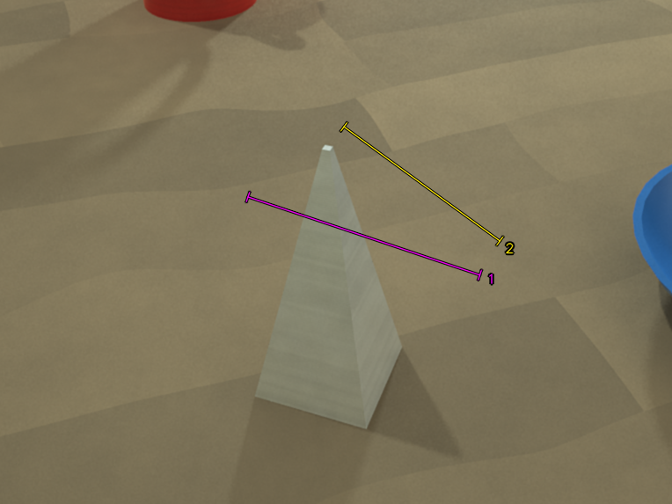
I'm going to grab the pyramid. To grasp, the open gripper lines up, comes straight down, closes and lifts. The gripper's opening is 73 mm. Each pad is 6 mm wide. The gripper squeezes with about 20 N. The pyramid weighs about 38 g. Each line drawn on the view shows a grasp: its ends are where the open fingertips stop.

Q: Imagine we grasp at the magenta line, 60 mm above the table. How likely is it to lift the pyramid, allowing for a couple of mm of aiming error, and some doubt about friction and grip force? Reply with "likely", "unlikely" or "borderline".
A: likely
